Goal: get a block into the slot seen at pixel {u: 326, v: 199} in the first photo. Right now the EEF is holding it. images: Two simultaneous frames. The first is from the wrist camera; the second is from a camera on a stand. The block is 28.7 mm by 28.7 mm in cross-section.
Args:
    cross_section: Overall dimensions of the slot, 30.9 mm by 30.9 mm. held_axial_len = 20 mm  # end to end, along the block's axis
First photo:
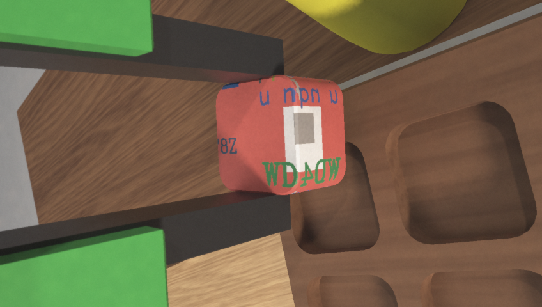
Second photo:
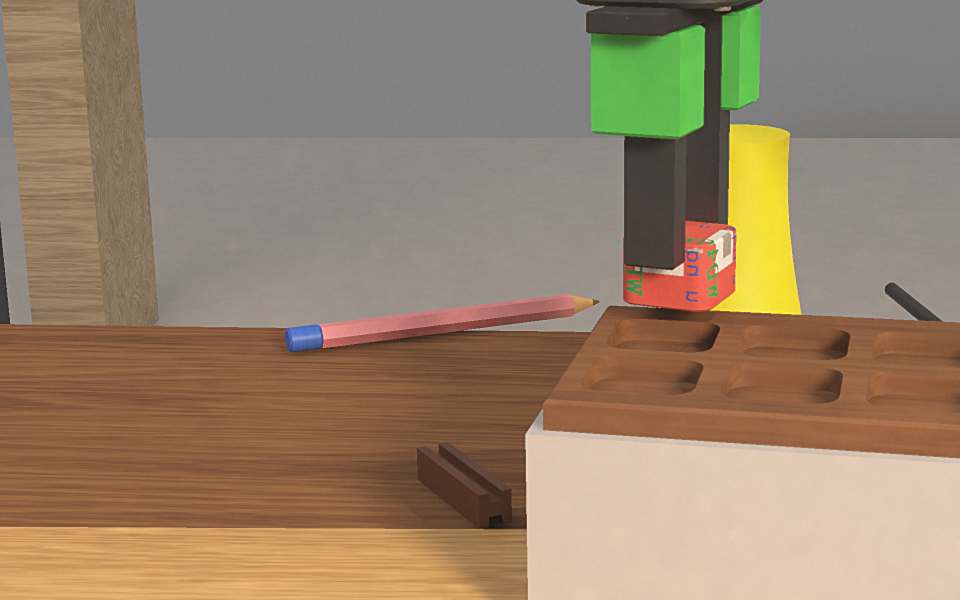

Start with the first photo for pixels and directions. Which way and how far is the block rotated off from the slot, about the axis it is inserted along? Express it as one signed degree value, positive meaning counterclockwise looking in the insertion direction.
-12°
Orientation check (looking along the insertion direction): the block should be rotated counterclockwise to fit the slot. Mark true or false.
True
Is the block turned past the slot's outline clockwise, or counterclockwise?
clockwise
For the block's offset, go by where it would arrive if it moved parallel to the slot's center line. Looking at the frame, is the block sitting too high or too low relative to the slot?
Too high
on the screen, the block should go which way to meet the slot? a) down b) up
a
